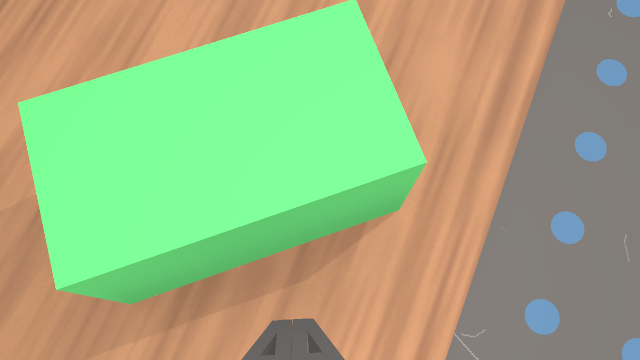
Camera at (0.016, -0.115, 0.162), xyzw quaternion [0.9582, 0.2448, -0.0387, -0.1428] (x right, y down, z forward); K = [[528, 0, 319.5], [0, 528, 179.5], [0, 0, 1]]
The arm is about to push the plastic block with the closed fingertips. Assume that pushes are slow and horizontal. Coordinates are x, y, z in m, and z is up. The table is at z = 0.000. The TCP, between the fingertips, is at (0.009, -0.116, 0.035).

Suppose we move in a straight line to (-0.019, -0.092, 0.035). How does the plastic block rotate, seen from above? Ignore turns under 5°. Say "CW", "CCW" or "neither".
neither

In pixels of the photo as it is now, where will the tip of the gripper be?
(244, 188)

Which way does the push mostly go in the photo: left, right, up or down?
up

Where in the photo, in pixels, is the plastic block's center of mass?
(234, 163)

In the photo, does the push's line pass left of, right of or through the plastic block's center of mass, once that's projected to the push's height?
Through it
